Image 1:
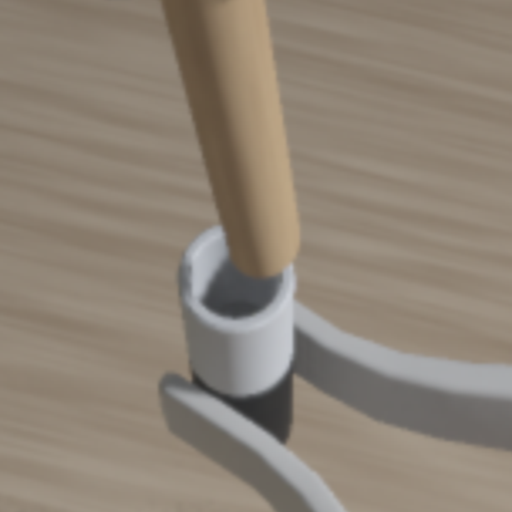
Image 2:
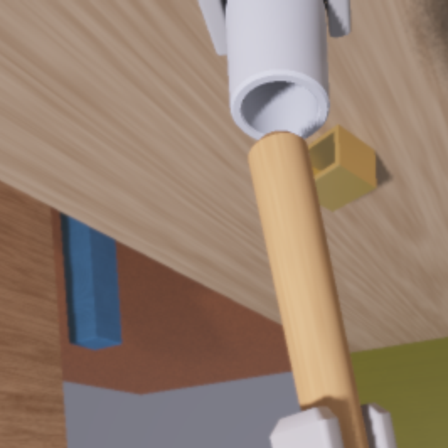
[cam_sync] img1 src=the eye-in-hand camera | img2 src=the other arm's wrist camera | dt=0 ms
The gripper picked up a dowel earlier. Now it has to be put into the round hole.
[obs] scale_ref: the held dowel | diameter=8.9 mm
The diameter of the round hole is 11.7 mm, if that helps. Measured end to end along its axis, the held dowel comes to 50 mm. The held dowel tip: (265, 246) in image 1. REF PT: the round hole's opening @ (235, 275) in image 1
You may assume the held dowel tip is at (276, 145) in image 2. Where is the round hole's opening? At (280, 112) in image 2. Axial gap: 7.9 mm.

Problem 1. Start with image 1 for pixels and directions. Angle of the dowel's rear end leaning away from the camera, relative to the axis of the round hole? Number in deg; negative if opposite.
-6
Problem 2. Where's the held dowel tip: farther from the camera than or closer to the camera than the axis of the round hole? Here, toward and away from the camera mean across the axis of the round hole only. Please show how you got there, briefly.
Image 1: tip at (265, 246), round hole at (235, 275)
Image 2: tip at (276, 145), round hole at (280, 112)
Let g be the gap along the axis, d the offset away from image 1's camera, and s the offset to the right in image 1
s ≈ 3.9 mm
In image 1 it looks 2.7 mm out along the axis: 0.62 g + 0.79 d - 0.02 s = 2.7
In image 2 it looks -0.8 mm across the axis (right is positive): -0.7 d - 0.72 s = -0.8
Solving: g = 8.1 mm, d = -2.9 mm
Final answer: Closer
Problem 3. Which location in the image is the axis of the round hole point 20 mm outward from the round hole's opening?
(226, 139)
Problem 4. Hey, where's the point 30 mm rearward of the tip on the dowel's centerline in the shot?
(219, 32)
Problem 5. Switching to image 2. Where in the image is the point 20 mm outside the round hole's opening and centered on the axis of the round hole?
(286, 246)
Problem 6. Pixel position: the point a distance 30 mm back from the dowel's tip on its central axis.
(319, 352)
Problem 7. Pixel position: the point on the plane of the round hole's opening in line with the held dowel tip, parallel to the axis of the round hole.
(273, 88)
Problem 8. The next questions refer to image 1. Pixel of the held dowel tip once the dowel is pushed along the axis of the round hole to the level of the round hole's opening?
(266, 294)
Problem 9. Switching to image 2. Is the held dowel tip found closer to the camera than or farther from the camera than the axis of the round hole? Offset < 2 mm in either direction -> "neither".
Closer
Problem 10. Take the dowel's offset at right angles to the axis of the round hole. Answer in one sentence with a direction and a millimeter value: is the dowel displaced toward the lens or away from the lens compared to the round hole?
It is displaced 4.7 mm toward the lens.
